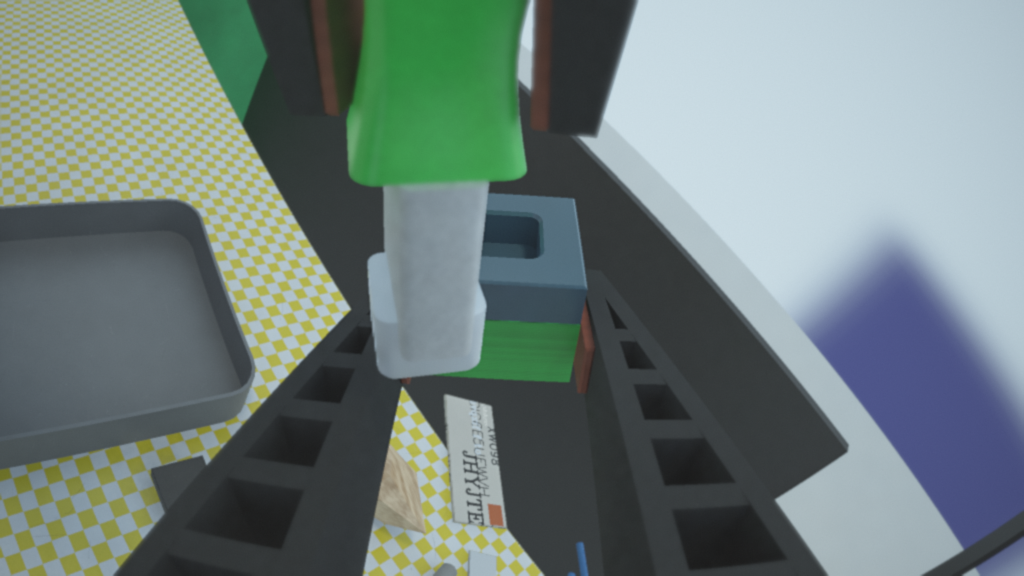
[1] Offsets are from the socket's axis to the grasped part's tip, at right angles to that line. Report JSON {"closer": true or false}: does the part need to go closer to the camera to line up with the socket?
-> {"closer": false}

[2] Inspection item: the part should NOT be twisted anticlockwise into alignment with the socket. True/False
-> True

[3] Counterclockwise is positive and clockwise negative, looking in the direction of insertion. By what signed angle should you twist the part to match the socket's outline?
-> -17°

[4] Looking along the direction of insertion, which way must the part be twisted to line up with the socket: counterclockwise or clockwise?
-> clockwise

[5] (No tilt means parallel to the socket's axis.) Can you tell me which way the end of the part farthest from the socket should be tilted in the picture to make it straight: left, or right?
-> Left

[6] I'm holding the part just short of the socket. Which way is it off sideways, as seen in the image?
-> Left.

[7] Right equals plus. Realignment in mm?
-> 12.3 mm

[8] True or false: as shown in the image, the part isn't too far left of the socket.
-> False

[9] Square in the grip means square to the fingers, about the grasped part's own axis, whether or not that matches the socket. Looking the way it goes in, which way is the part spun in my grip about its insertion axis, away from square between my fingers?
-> Counterclockwise

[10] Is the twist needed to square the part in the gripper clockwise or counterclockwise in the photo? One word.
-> clockwise
